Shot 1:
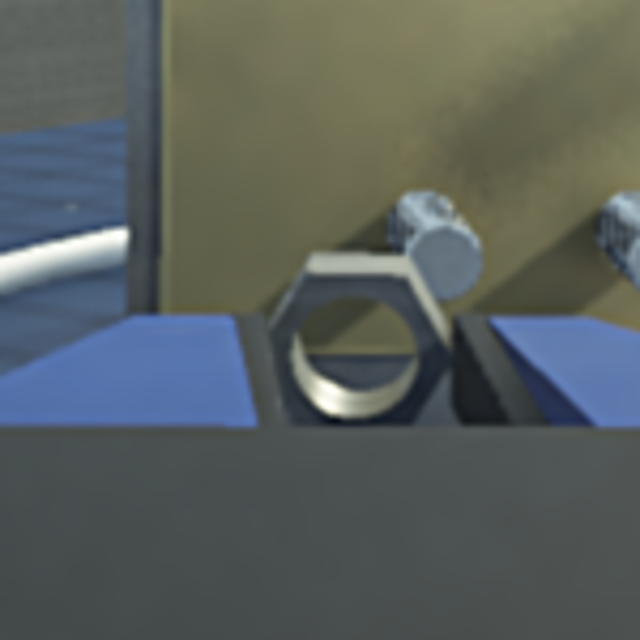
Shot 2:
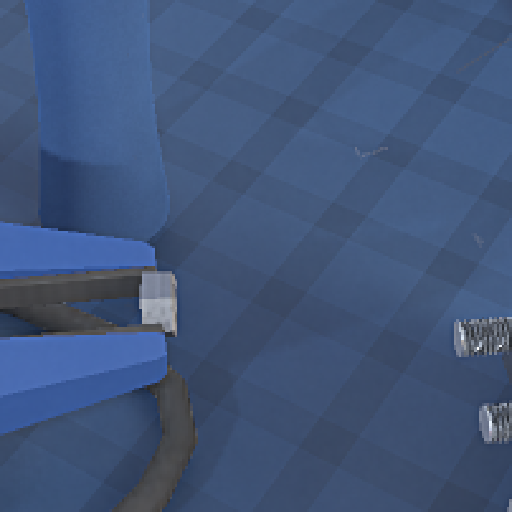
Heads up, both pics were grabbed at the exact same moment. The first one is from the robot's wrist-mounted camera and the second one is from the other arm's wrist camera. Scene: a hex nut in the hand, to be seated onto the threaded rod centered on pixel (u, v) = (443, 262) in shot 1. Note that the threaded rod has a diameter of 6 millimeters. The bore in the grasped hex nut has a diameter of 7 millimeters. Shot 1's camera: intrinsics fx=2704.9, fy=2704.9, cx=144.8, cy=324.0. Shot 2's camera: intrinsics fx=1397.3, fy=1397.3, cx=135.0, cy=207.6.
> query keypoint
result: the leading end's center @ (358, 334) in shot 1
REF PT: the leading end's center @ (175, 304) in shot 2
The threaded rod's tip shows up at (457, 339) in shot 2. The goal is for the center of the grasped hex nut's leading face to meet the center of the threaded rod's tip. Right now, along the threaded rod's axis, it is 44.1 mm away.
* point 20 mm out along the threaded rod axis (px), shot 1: (474, 313)
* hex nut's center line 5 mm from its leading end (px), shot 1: (354, 356)
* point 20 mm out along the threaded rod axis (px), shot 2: (332, 350)
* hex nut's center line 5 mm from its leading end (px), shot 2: (144, 305)
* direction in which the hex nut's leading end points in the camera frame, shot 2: [1.00, -0.04, -0.09]
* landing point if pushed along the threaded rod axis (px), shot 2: (445, 281)
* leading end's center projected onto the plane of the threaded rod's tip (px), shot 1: (316, 216)
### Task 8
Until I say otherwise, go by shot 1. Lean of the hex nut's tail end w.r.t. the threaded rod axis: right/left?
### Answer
left
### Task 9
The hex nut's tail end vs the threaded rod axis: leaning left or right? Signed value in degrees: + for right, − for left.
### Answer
-7
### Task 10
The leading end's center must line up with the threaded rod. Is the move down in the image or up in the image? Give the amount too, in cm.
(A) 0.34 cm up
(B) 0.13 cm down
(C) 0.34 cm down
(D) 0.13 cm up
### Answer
C
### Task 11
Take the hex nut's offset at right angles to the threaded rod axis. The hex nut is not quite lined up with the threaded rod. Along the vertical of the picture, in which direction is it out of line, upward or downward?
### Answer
Upward
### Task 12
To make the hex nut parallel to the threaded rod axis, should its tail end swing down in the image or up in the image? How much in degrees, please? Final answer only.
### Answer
up, 3°
